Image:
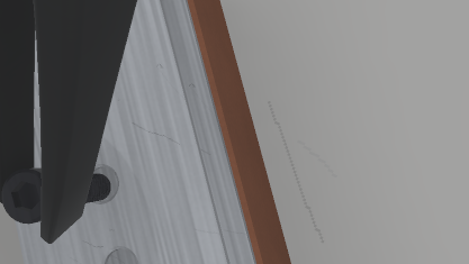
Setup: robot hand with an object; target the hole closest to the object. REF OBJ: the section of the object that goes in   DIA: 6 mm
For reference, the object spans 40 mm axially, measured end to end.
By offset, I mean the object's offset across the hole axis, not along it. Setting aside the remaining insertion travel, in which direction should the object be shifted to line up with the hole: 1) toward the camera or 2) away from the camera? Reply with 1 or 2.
2

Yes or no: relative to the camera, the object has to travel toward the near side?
No

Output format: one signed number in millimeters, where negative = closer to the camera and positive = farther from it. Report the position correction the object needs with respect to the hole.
1

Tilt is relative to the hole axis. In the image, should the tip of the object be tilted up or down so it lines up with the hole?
down

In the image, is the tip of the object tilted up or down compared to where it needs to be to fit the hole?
up

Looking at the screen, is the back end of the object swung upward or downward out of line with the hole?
downward

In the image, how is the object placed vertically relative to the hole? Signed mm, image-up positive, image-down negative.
-1 mm

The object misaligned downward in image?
Yes

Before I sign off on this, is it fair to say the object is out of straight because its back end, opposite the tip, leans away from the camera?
No
